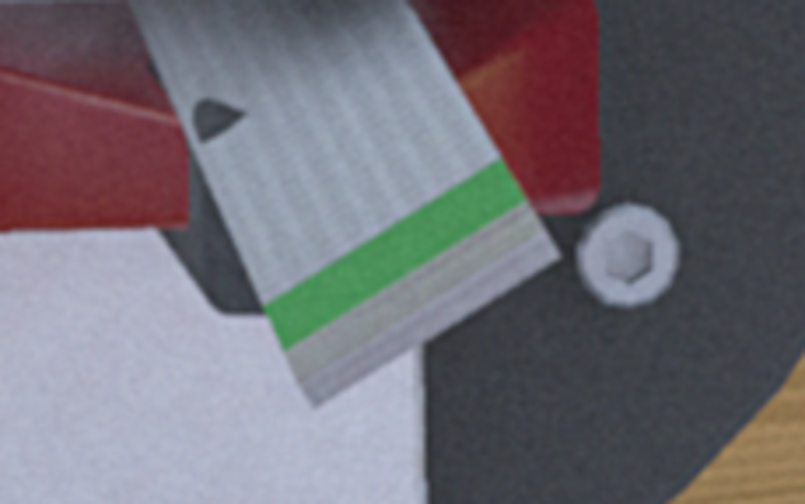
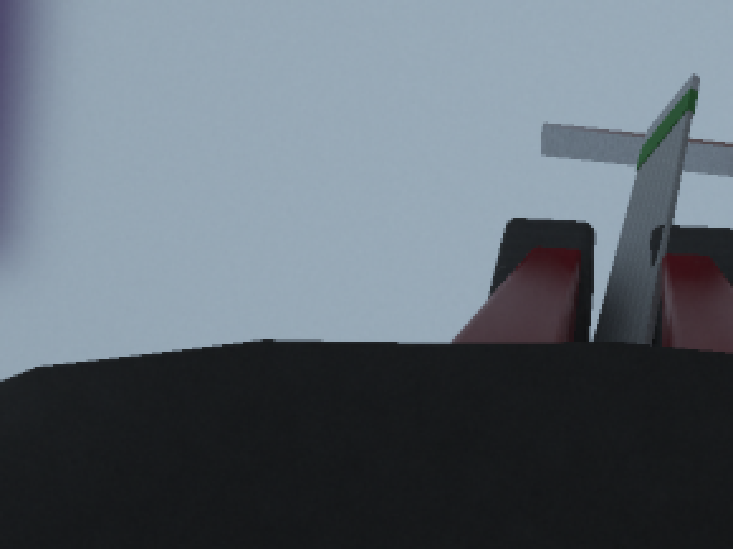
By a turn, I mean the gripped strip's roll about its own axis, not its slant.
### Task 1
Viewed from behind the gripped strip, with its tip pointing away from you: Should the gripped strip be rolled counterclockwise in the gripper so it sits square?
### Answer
Yes
